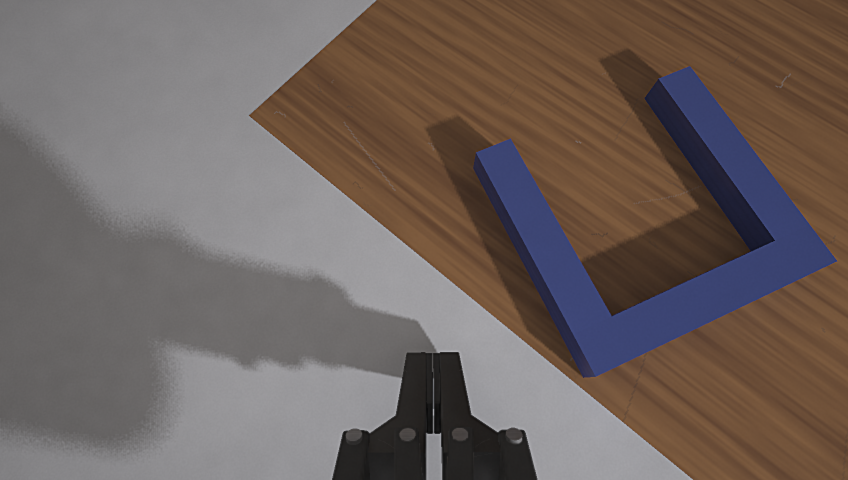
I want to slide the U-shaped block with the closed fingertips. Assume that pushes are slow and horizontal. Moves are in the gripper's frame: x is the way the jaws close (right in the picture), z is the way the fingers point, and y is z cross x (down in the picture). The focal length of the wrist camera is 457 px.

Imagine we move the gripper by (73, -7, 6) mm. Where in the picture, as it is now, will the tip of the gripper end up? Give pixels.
(628, 341)

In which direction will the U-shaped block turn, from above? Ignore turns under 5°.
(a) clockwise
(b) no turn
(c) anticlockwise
c
